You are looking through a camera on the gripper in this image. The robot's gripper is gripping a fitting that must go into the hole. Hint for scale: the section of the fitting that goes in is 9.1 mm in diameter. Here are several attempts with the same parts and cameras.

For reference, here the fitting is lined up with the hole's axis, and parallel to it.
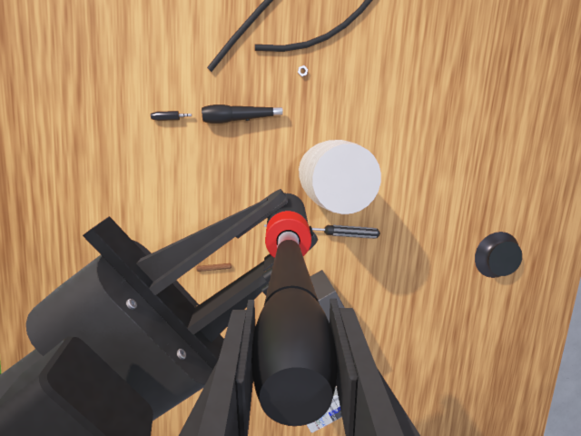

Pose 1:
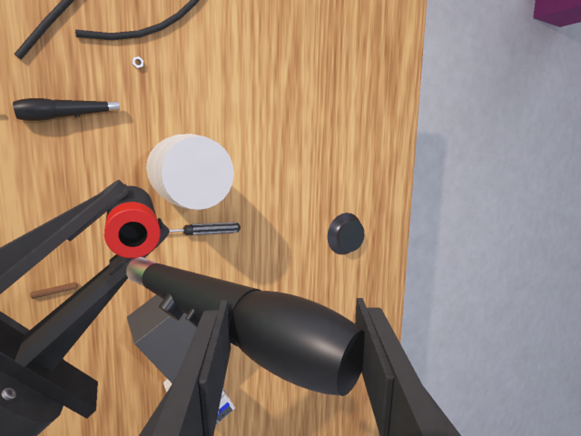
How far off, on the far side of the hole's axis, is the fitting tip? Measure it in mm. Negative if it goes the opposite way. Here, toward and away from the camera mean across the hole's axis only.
9.6

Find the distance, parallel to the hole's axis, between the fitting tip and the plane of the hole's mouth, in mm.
11.2 mm

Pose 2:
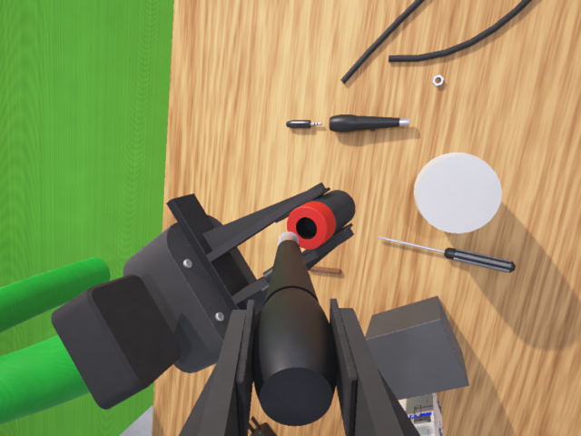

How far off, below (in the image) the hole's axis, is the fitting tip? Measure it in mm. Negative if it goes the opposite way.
3.3

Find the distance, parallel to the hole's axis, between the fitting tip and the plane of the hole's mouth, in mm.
10.7 mm

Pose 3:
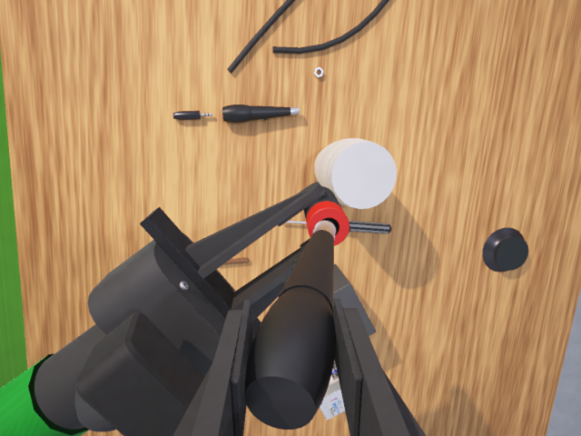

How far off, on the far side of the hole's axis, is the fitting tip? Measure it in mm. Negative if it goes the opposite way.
-6.9

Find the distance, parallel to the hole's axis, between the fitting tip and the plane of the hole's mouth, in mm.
19.2 mm

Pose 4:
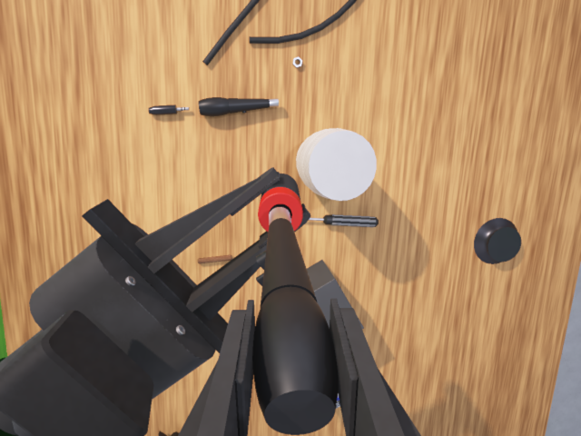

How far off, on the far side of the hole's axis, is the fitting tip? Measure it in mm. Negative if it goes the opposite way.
-2.3

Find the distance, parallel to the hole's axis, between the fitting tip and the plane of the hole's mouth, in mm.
9.2 mm

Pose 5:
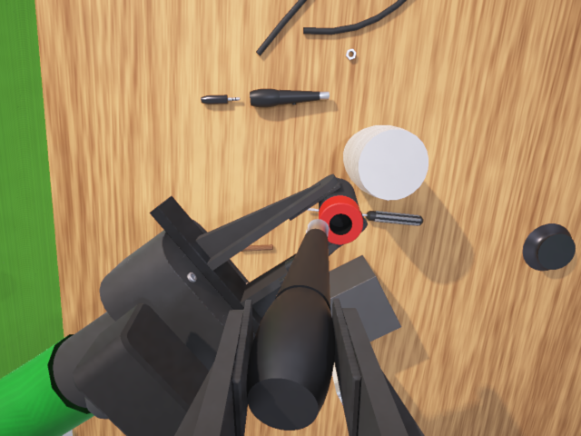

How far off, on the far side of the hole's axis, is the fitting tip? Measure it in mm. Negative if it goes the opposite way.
-2.6

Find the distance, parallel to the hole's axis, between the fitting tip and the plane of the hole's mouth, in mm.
9.8 mm

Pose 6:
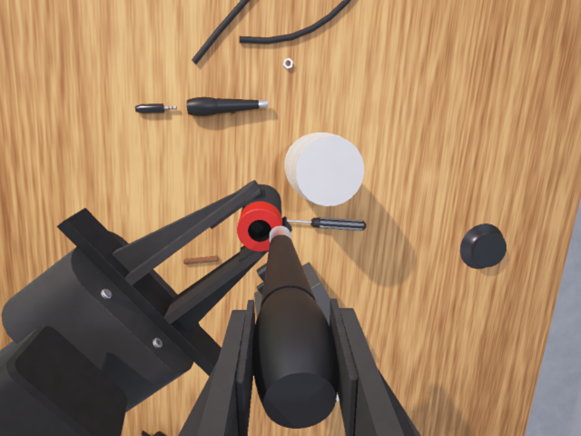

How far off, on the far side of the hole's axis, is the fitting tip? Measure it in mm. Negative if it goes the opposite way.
0.0

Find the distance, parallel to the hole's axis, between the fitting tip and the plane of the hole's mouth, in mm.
4.4 mm
